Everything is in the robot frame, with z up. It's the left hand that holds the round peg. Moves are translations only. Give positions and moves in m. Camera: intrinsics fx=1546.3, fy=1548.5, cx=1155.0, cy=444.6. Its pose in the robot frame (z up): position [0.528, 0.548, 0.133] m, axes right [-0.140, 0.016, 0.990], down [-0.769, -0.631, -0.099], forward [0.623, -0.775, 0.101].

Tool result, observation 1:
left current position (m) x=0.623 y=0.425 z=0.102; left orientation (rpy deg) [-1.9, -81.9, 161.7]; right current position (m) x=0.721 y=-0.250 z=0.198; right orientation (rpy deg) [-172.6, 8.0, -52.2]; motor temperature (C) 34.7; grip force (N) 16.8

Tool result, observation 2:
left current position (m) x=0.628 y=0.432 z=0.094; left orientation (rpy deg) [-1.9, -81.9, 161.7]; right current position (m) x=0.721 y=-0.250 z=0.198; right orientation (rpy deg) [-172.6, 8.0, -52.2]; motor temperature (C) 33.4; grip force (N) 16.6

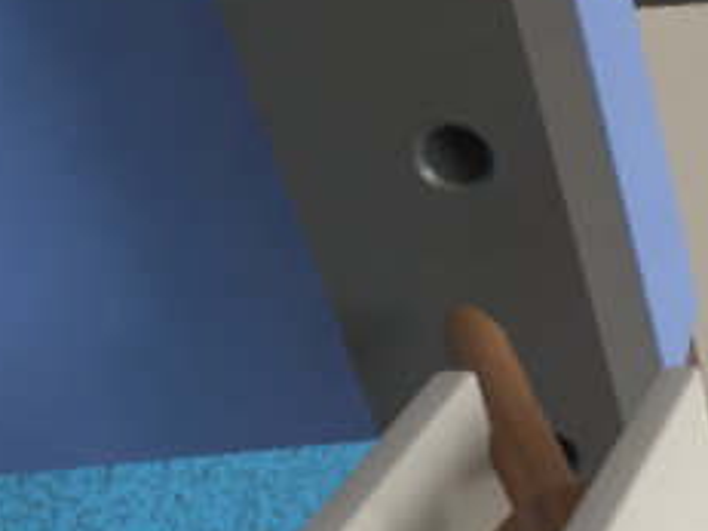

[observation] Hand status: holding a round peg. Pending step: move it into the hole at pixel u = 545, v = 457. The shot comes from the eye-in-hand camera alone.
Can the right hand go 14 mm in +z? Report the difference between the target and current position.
x=0.000 y=0.000 z=0.014
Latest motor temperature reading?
33.4 C
